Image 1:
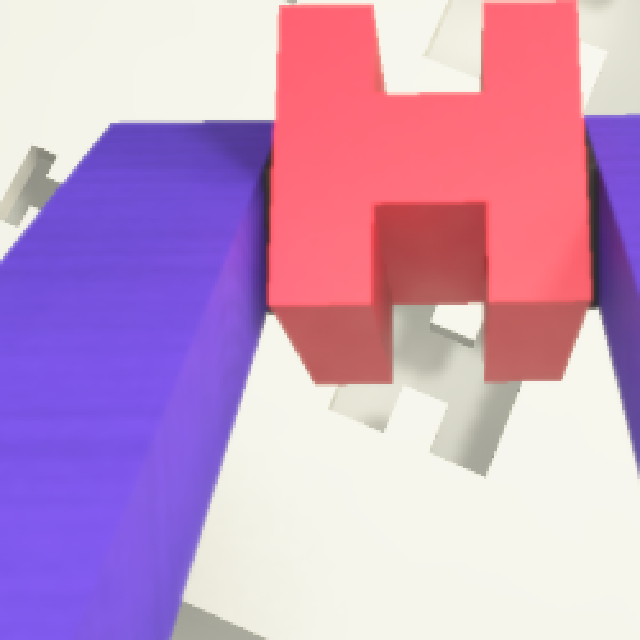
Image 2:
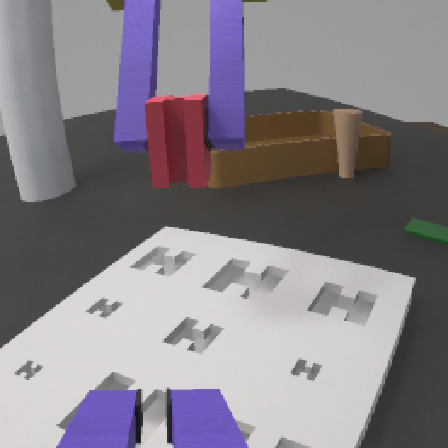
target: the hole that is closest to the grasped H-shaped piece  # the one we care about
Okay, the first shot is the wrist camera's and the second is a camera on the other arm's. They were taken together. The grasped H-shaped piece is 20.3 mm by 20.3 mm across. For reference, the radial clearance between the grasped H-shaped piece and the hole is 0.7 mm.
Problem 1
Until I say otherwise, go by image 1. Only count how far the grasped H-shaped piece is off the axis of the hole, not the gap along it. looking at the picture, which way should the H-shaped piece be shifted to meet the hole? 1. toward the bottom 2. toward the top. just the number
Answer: 2

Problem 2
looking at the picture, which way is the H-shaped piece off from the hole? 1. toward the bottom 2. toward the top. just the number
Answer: 1

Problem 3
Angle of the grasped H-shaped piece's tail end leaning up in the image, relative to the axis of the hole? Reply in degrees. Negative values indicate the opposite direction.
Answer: -1

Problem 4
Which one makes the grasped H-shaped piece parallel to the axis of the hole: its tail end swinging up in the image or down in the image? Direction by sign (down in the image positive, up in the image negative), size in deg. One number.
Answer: -1

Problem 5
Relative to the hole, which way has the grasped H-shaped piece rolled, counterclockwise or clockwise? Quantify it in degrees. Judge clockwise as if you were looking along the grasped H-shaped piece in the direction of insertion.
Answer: counterclockwise, 23°

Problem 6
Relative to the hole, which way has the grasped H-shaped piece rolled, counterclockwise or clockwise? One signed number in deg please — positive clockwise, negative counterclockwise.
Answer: -23

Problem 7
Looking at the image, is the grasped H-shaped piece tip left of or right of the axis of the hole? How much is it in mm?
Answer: left, 2.3 mm

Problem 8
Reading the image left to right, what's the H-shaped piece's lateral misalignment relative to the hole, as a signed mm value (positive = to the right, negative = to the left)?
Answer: -2.3 mm

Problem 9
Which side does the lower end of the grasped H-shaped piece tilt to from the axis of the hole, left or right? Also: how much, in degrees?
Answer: right, 3°

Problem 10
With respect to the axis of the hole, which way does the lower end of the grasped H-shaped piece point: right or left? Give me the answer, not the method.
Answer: right
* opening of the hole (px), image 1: (439,362)
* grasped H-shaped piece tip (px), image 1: (437,260)
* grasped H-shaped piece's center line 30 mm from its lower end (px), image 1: (430,160)
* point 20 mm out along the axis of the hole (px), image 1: (444,329)
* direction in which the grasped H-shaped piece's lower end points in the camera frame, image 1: [0.00, 0.40, 0.92]
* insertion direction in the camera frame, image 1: [-0.04, 0.42, 0.91]
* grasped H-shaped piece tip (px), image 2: (183,179)
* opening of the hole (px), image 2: (193,334)
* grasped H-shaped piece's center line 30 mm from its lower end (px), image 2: (178,106)
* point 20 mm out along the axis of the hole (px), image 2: (189,299)
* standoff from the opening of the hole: 73.5 mm
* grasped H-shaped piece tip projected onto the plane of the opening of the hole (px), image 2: (199,328)
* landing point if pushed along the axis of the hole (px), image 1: (420,404)

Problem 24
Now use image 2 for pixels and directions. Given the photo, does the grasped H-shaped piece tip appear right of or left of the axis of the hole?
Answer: right

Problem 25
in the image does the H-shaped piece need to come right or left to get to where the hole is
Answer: left
